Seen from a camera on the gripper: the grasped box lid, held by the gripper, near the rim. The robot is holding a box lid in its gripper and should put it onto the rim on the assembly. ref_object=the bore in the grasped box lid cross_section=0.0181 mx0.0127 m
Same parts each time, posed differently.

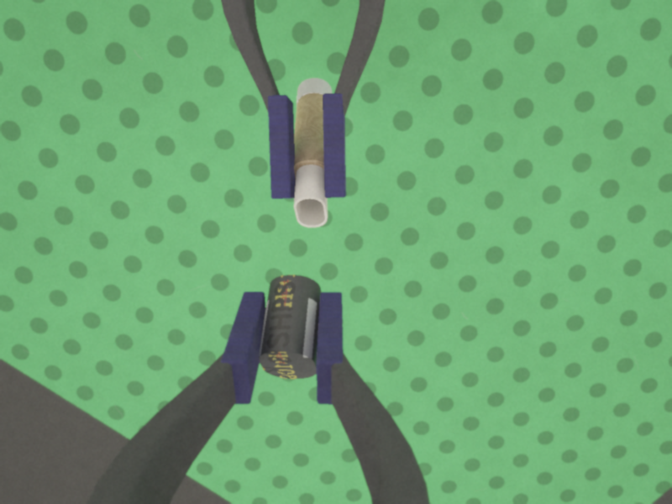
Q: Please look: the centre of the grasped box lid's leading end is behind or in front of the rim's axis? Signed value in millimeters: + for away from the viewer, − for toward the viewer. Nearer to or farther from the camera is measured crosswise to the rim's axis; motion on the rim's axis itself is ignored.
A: 8.0
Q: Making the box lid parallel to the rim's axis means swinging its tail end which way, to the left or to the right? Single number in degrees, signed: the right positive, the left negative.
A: 2.9
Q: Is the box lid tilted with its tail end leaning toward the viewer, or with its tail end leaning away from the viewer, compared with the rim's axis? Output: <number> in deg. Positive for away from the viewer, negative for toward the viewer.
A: 3.0
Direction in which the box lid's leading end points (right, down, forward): [0.05, -0.82, 0.56]

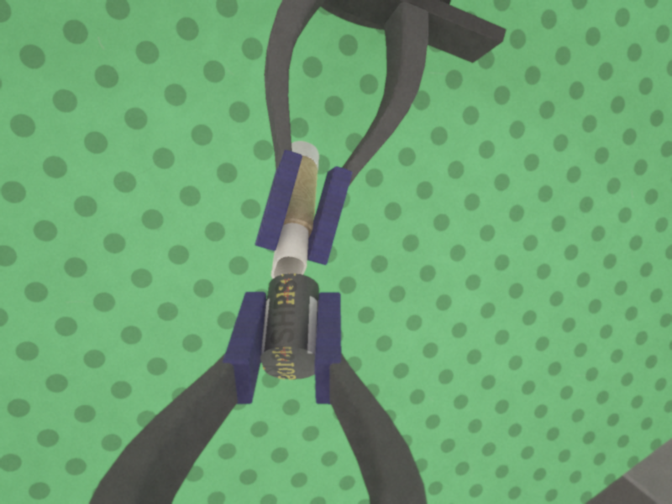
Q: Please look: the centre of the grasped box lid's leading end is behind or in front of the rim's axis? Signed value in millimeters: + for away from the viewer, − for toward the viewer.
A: -3.6
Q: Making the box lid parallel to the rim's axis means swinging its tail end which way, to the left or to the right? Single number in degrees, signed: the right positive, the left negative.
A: -1.2
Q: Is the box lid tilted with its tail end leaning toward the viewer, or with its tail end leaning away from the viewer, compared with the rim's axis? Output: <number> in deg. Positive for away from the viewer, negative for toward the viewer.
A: 5.5
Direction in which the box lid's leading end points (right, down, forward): [0.00, -0.78, 0.62]

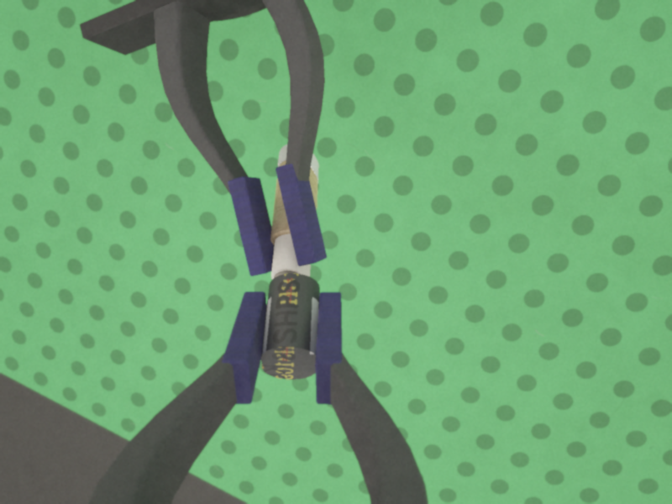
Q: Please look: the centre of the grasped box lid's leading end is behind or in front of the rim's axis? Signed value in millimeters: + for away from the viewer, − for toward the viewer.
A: -8.0
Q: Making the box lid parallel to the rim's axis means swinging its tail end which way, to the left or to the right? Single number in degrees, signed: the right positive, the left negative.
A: 0.2
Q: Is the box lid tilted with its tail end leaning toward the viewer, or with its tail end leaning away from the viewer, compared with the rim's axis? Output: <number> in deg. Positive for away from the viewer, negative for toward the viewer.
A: 1.0
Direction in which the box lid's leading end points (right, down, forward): [0.00, -0.78, 0.62]

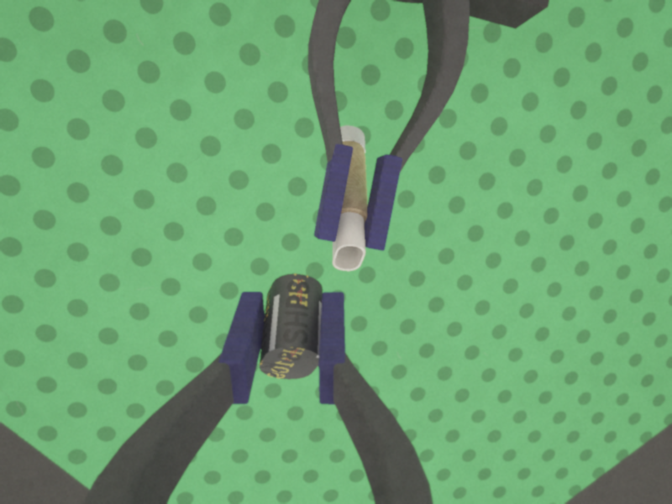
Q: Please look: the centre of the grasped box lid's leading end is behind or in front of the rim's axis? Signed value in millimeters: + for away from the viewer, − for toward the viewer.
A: -8.9
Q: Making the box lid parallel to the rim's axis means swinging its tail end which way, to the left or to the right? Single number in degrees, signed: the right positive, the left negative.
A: 0.0
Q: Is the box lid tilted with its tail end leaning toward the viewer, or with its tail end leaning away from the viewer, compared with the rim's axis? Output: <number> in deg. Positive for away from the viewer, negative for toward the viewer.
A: 0.0
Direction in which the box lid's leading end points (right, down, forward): [0.00, -0.78, 0.62]

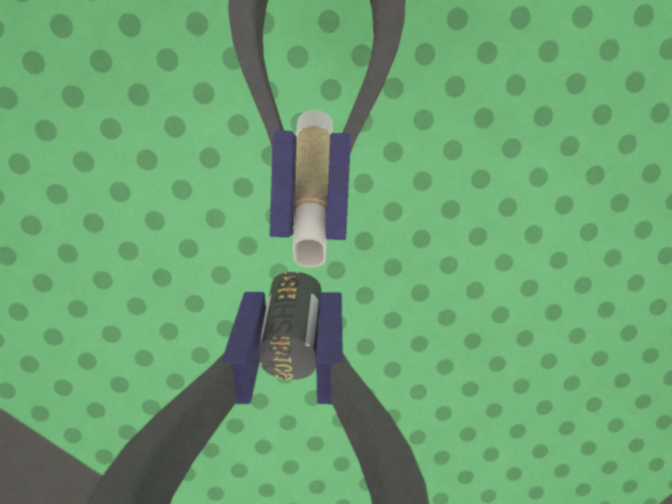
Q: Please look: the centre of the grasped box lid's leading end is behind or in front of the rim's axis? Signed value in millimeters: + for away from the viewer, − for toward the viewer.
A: 6.5
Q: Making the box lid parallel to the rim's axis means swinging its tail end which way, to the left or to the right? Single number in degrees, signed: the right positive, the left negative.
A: 3.5
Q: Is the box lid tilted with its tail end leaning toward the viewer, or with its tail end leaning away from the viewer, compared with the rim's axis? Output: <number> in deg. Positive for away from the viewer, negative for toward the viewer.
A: -7.7
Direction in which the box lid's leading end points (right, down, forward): [0.05, -0.69, 0.72]

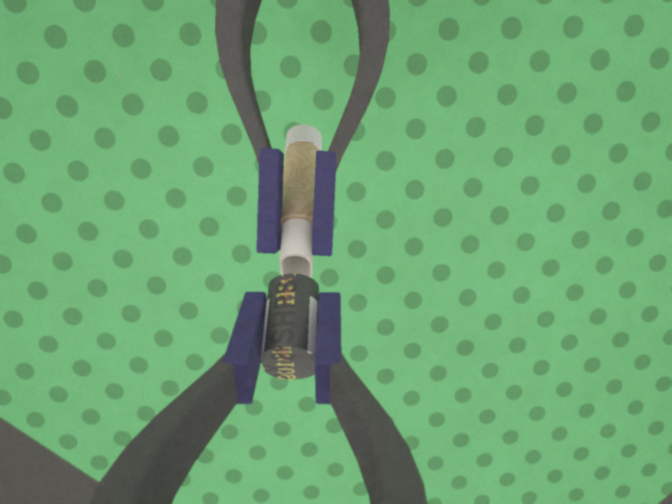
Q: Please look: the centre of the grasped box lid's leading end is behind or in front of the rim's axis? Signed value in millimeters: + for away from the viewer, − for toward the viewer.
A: 0.0
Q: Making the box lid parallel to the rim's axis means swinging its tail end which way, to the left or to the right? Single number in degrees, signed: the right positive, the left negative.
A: 0.0
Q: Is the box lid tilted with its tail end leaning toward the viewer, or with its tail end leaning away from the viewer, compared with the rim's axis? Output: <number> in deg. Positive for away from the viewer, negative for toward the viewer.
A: 0.0
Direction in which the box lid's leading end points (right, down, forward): [0.00, -0.78, 0.62]

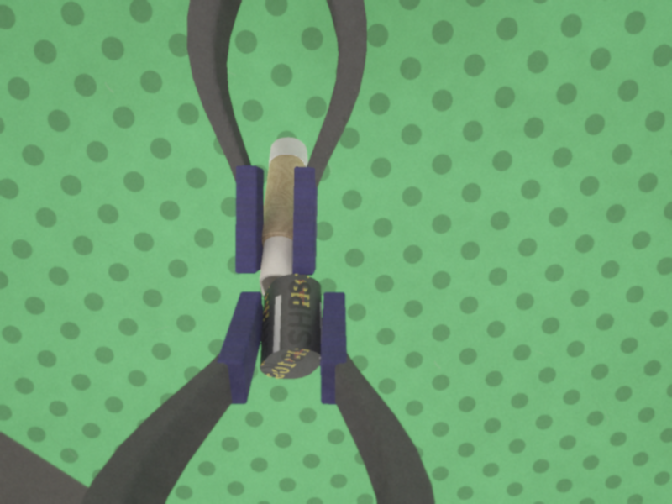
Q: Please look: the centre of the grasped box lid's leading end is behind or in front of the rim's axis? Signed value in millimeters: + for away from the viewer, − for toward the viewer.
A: -0.8
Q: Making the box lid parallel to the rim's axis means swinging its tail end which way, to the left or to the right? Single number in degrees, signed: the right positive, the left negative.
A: -2.7
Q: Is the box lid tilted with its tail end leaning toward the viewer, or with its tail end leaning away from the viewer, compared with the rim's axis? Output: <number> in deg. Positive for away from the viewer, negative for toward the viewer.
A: 0.9
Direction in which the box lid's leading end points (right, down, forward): [-0.04, -0.80, 0.60]

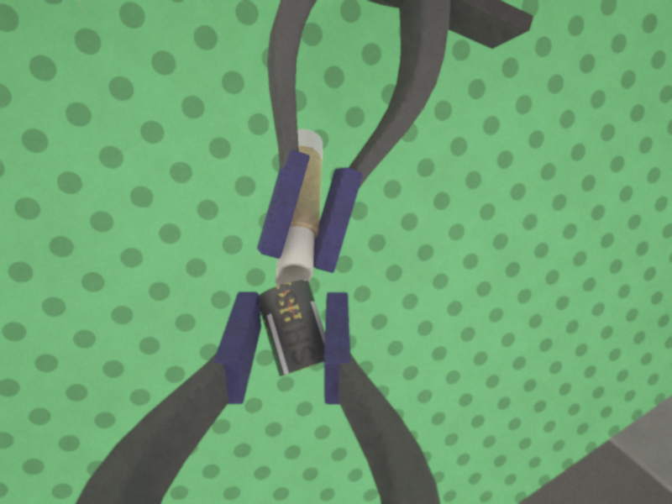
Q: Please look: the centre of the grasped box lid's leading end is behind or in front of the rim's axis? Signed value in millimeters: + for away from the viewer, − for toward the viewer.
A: -0.7
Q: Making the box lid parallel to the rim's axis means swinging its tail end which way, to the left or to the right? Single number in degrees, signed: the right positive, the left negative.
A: -21.2
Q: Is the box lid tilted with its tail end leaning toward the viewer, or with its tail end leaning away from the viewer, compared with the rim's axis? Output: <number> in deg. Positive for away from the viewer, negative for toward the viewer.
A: 23.2
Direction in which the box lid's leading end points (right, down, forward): [-0.31, -0.93, 0.21]
